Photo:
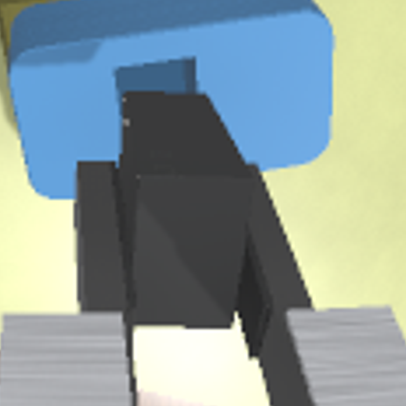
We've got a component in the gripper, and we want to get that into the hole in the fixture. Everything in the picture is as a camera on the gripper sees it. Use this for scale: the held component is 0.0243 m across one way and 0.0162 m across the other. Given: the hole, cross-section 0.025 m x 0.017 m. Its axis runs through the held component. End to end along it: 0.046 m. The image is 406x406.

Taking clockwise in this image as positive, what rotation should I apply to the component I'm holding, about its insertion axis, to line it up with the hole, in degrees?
-10°
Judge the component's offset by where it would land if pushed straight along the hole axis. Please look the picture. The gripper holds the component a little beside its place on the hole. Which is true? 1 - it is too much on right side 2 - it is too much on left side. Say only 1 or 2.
2
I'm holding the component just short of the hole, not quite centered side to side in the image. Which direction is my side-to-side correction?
Rightward.
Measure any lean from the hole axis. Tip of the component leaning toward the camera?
No
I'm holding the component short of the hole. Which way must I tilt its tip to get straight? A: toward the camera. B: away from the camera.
A
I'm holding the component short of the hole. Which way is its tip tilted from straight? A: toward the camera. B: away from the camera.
B
